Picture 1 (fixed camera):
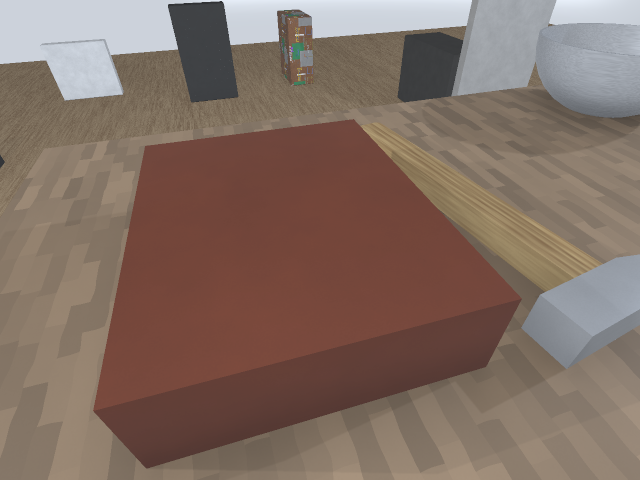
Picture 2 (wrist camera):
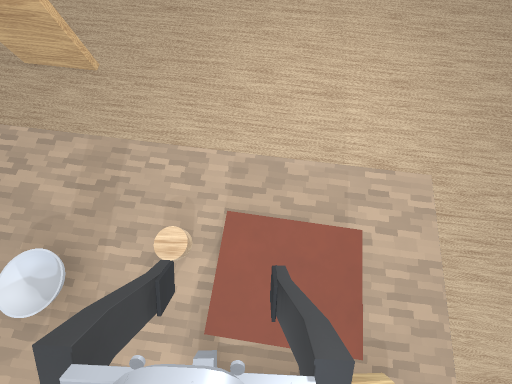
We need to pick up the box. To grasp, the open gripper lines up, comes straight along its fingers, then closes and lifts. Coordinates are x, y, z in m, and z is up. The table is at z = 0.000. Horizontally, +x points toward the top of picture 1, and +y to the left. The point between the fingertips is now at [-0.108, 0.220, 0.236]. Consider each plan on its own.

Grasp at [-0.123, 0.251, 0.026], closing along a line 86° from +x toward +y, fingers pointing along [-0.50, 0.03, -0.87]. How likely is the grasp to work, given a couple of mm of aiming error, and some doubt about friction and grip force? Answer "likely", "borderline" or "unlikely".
unlikely

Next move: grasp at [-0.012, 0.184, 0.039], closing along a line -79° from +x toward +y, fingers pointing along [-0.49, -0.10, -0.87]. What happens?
A finger hits the box on the way in.

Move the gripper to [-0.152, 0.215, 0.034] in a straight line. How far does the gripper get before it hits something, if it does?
About 0.179 m

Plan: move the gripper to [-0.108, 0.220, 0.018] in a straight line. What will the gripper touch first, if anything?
The box

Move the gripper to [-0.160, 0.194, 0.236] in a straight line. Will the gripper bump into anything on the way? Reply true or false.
false
